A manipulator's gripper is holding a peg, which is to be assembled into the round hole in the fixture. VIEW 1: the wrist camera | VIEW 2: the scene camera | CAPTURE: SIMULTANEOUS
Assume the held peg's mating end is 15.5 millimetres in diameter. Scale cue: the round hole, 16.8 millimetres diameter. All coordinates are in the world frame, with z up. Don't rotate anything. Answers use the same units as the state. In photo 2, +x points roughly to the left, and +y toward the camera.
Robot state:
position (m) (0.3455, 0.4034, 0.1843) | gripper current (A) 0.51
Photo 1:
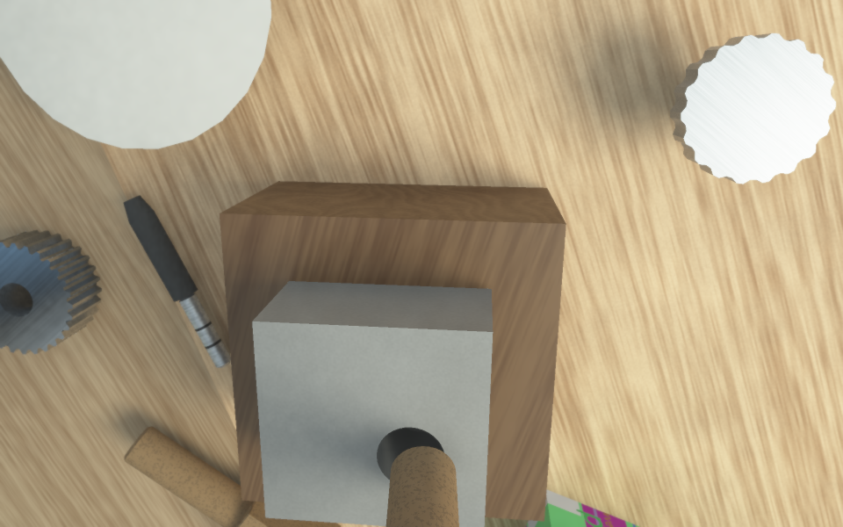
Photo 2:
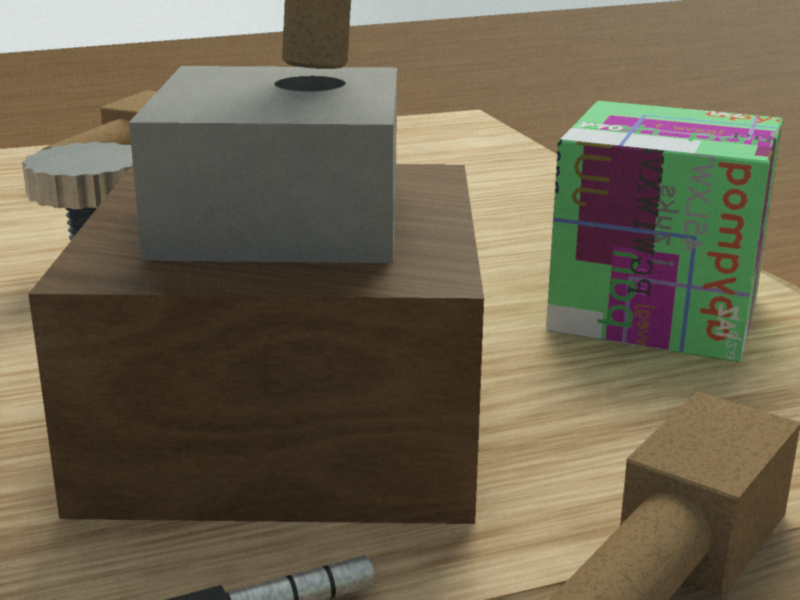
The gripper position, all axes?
(0.3455, 0.4034, 0.1843)
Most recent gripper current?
0.51 A
